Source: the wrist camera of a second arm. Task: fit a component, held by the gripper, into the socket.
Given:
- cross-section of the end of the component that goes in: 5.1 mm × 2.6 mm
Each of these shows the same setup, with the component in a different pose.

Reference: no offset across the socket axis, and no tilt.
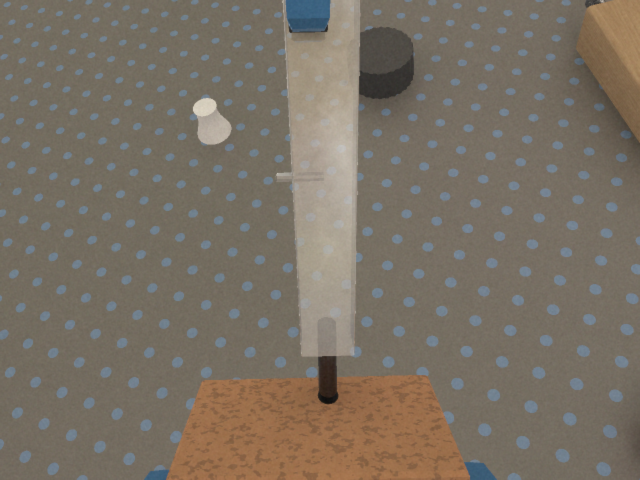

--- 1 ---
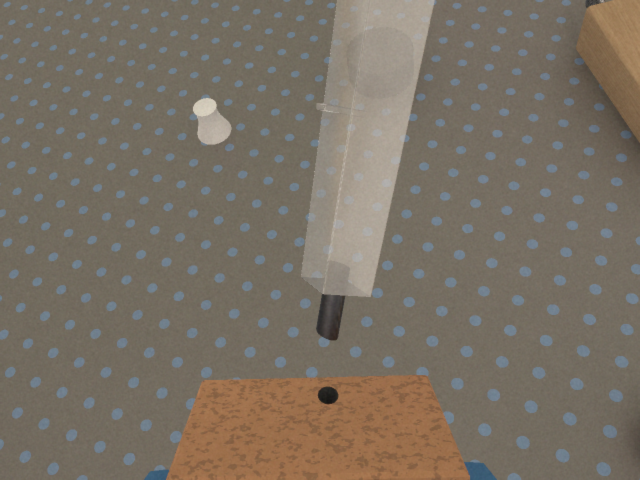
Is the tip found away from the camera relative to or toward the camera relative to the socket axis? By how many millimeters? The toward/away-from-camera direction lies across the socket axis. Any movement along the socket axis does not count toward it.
Away, 0.1 mm

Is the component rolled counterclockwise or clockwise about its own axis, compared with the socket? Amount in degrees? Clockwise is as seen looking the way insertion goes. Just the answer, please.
Counterclockwise, 21°

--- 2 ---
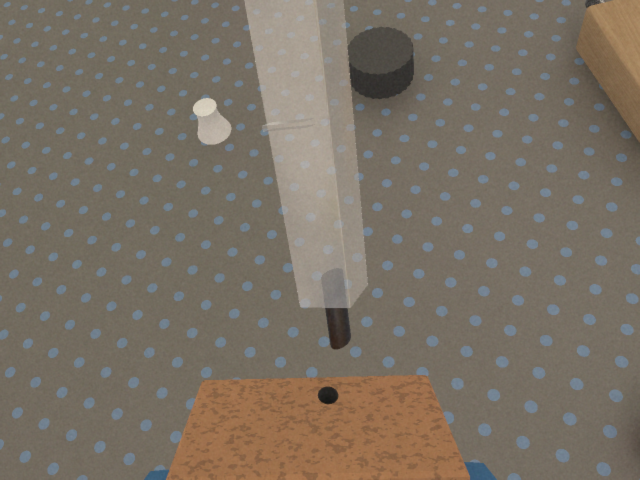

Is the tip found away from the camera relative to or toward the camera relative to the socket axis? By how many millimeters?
0.0 mm

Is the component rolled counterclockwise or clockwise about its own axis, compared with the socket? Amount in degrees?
Clockwise, 21°

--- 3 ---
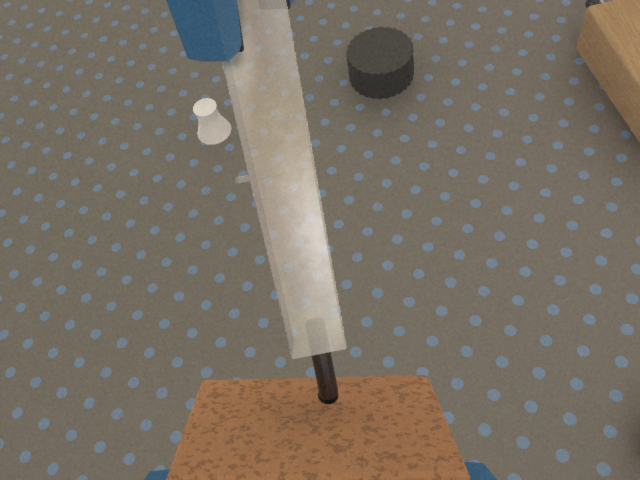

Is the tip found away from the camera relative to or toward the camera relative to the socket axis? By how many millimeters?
Toward, 4.3 mm

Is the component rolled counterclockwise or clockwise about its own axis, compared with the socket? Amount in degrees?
0°

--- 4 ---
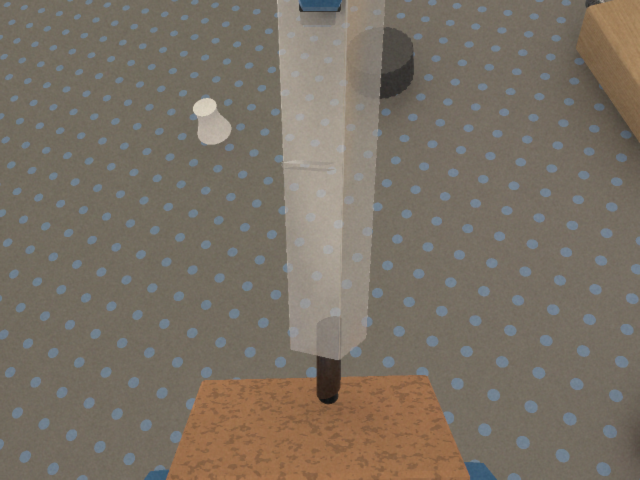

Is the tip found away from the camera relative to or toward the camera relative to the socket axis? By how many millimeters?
Toward, 3.9 mm

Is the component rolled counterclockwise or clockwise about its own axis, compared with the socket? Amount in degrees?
Clockwise, 29°

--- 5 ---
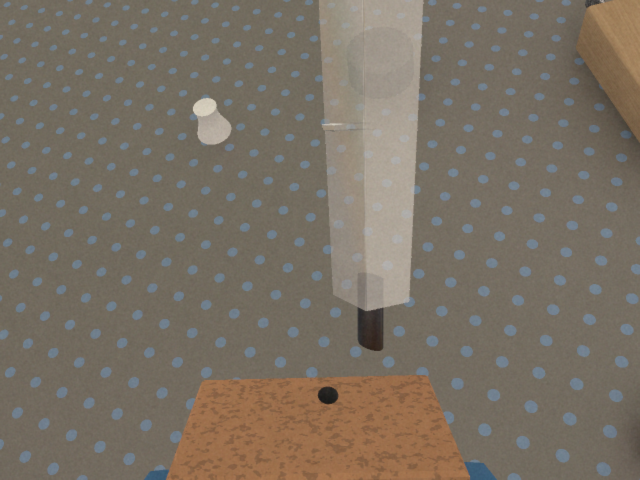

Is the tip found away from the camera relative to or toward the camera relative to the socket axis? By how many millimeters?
Away, 0.9 mm

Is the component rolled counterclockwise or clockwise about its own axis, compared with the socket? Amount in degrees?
Counterclockwise, 29°

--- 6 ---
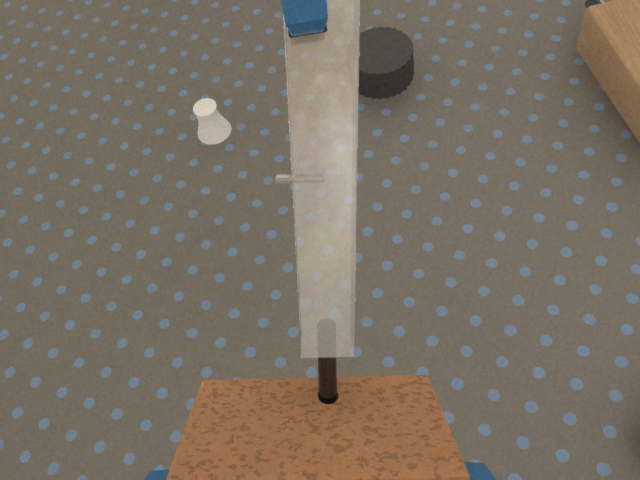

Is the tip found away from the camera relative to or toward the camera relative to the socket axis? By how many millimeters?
Away, 0.1 mm

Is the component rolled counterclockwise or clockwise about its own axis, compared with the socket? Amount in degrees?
0°

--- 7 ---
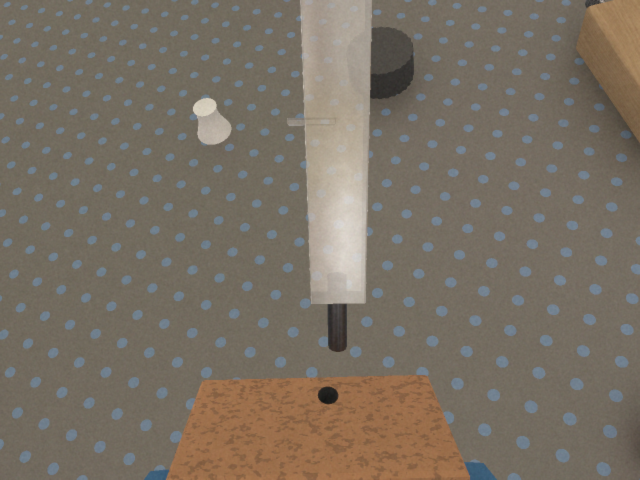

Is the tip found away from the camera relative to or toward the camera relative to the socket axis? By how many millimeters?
Toward, 1.7 mm

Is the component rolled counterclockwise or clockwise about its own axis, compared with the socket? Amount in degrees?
0°
